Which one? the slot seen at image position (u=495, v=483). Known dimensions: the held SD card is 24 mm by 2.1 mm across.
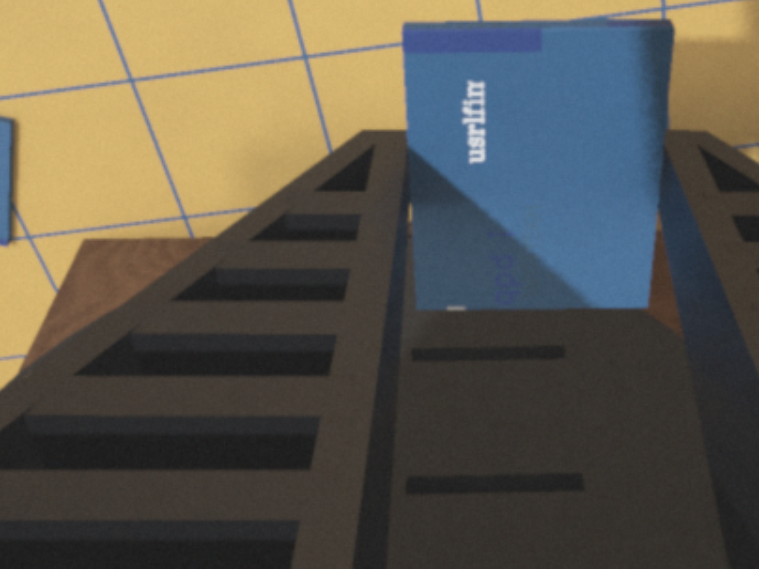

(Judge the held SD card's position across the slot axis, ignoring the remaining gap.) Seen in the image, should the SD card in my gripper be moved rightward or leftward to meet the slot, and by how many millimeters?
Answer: Leftward, 3.6 mm
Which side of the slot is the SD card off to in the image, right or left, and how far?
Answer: Right, 3.6 mm
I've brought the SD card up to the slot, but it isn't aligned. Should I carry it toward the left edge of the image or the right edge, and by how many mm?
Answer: The left edge, 3.6 mm
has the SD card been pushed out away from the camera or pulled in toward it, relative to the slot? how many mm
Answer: pulled in toward the camera, 10.1 mm
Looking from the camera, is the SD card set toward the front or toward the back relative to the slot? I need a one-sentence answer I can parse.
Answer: It is set toward the front.
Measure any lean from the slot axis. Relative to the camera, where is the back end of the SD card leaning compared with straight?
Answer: Away from the camera
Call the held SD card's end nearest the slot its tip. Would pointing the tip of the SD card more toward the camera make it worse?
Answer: Yes
